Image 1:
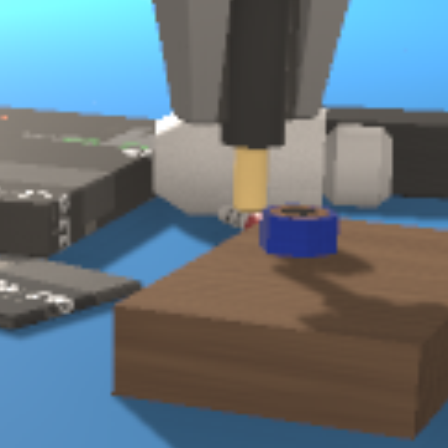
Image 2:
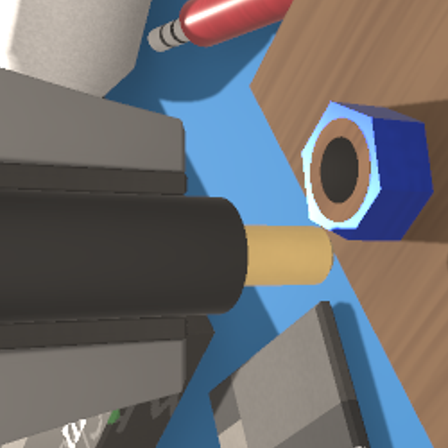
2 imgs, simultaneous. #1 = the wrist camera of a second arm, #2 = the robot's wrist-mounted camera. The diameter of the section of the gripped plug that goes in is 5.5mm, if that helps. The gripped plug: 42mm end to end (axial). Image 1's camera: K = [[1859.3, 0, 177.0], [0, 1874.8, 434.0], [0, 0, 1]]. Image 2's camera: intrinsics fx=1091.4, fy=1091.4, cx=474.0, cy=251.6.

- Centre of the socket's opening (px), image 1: (299, 211)
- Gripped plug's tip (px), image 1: (249, 211)
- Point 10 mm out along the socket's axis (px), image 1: (302, 150)
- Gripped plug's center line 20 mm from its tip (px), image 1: (254, 85)
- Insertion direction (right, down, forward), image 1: [-0.03, 0.95, 0.32]
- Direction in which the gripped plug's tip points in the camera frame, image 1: [-0.03, 0.95, 0.32]
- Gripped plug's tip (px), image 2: (322, 255)
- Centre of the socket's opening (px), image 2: (339, 170)
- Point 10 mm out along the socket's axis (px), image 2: (244, 164)
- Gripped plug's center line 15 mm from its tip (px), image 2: (175, 255)
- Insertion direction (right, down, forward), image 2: [0.74, 0.00, 0.67]
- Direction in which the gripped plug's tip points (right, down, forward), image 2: [0.74, 0.00, 0.67]
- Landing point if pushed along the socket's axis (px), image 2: (324, 255)
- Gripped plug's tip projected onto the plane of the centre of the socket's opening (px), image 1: (249, 212)
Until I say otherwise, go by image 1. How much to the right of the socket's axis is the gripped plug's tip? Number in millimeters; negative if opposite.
-8.1
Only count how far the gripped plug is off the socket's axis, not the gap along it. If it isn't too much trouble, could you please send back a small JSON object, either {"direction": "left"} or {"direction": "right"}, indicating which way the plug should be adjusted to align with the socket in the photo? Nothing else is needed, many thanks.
{"direction": "right"}
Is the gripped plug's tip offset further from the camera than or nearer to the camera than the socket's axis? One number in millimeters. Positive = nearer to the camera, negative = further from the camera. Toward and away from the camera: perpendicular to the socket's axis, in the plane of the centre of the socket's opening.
1.8
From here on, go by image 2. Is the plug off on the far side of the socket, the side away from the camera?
Yes
